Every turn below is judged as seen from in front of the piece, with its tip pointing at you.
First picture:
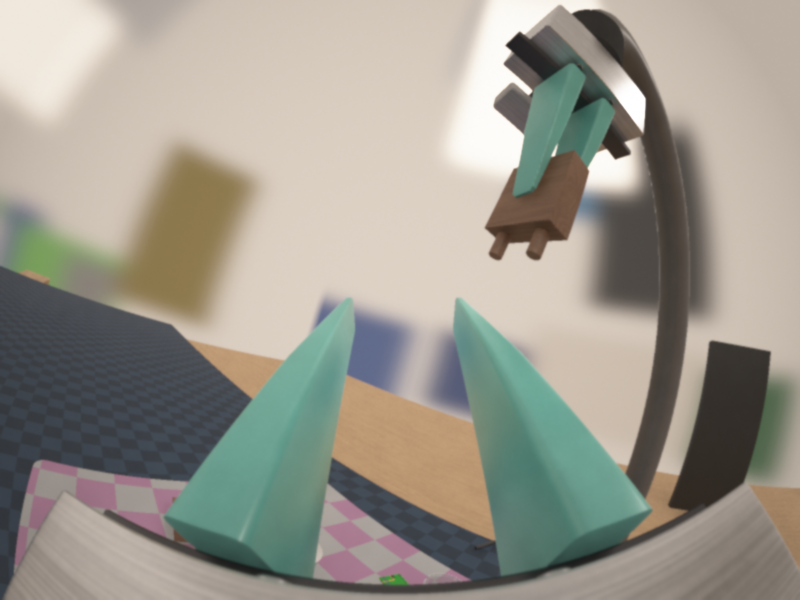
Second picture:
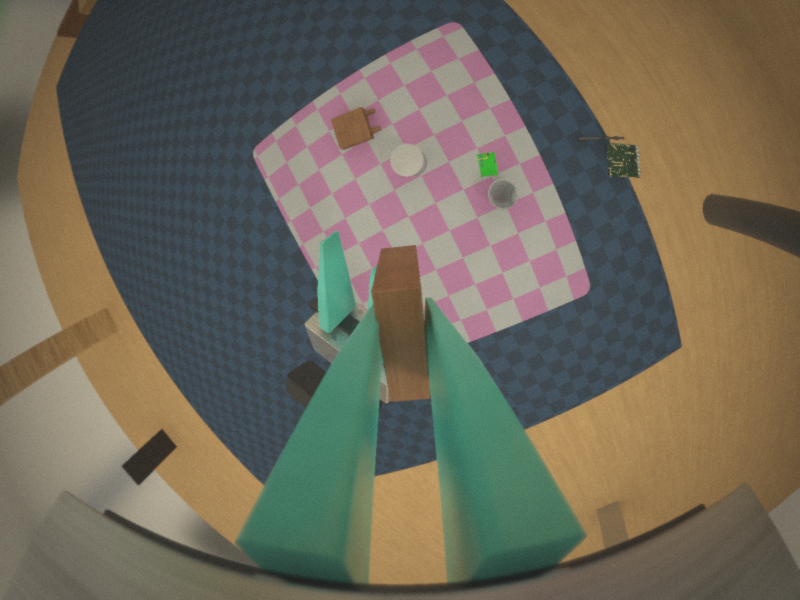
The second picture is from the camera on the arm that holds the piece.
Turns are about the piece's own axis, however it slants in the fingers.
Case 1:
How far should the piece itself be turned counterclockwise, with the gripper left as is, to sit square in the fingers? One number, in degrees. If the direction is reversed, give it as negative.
6.5
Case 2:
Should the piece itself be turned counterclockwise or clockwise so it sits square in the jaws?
counterclockwise
